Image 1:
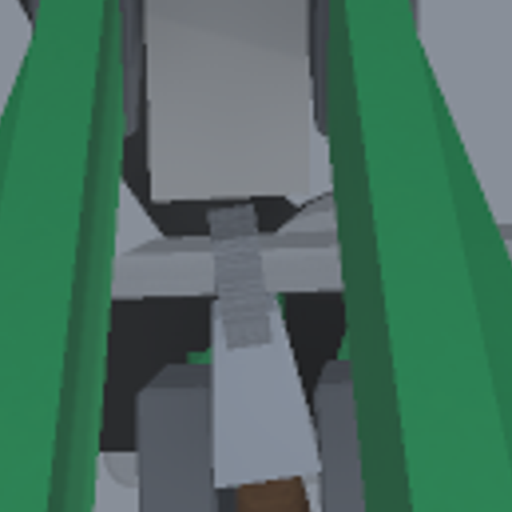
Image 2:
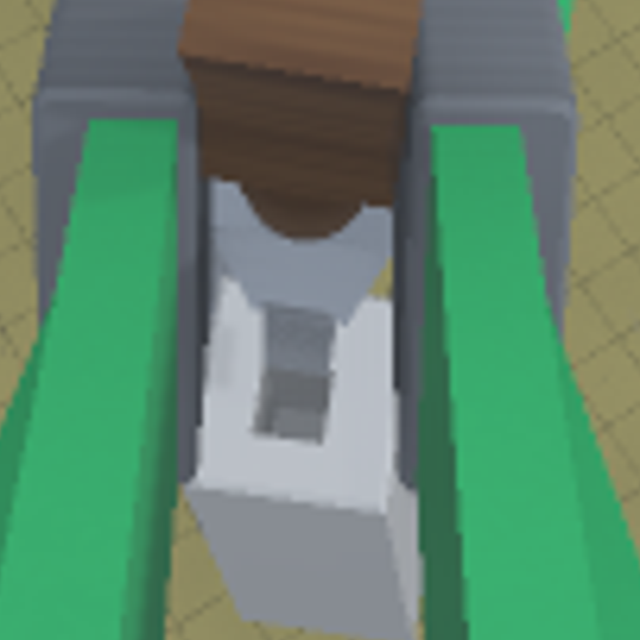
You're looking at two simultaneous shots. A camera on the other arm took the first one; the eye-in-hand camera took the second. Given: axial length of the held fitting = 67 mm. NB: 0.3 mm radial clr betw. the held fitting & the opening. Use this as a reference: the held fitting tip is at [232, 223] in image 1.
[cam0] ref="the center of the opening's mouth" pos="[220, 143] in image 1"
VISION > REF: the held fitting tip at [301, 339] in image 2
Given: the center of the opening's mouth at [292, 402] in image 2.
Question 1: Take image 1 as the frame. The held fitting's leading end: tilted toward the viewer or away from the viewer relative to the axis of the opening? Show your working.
Leading end at [232, 223]
30 mm back along its center line: [264, 450]
If it were straight, that would be at [236, 469]
The difference has a component of 16.3 px away from the viewer
At about 7.6 px/mm, that's 16.3 / 7.6 = 2.1 mm
Its back end leans asin(2.1 / 30) = 4° that way, so its leading end points toward the viewer
Final answer: toward

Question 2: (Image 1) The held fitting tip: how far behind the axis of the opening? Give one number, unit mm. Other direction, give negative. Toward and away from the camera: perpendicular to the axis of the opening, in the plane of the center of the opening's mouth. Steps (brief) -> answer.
Image 1: leading end at [232, 223], opening at [220, 143]
Image 2: leading end at [301, 339], opening at [292, 402]
Let g be the gap along the axis, d the offset away from image 1's camera, and s the offset to the right in image 1
s ≈ 1.1 mm
In image 1 it looks 7.6 mm out along the axis: 0.83 g - 0.57 d = 7.6
In image 2 it looks 4.1 mm out along the axis: 0.32 g - 0.88 d - 0.35 s = 4.1
Solving: g = 7.5 mm, d = -2.4 mm
Final answer: -2.4

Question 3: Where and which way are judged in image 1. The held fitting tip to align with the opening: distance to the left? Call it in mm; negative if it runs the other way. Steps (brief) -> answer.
Leading end at [232, 223], opening at [220, 143]
Gap along the axis ≈ 7.5 mm
Pushed straight in, it lands at [231, 157]
Its miss has a component of 10.9 px to the right
Scale that way ≈ 9.83 px/mm
Offset = 10.9 / 9.83 = 1.1 mm
Final answer: 1.1

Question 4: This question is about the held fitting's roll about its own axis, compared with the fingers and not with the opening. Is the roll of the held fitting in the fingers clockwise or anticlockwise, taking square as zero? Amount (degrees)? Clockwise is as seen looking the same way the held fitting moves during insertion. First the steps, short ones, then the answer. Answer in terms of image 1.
Across its leading end, its midline runs from [209, 226] to [255, 219]
Square in the fingers, that would run from [209, 223] to [255, 222]
So it's rolled about 9° clockwise
Final answer: 9 degrees clockwise

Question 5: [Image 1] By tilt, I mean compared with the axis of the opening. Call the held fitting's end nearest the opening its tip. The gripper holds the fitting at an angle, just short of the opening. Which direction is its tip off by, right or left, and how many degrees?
Left, 6 degrees

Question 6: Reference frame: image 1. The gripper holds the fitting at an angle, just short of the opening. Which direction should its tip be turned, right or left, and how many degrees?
Right, 6 degrees
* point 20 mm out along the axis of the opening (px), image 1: [223, 311]
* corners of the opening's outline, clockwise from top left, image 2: [263, 363], [333, 372], [322, 443], [250, 433]
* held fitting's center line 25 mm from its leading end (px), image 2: [303, 237]
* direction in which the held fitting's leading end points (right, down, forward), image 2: [0.00, 0.50, 0.87]
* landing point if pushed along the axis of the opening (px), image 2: [310, 373]

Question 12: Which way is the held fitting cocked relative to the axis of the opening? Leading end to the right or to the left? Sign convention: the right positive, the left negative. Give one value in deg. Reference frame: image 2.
-4
